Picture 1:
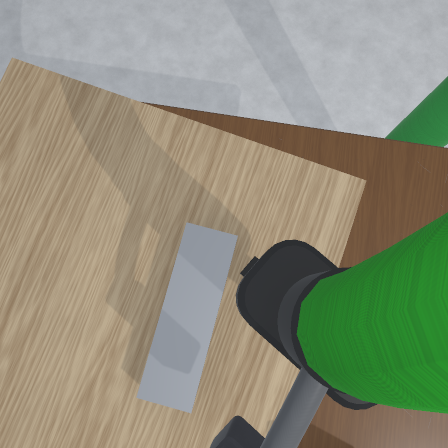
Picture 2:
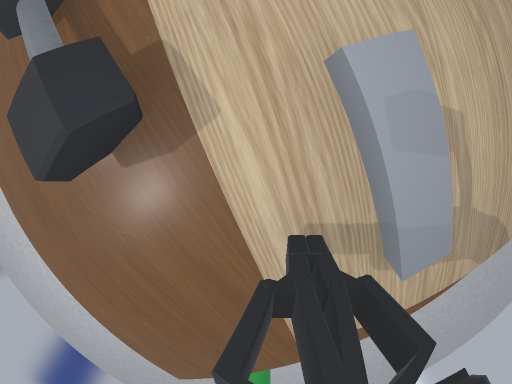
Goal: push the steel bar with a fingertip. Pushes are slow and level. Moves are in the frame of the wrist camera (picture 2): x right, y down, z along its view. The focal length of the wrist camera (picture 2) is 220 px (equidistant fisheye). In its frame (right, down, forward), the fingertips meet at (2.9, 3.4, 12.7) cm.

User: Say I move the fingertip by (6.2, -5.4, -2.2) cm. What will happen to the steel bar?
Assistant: It slides along with almost no turn.

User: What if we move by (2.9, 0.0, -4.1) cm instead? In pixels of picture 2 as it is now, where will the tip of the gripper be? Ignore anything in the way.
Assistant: (381, 266)
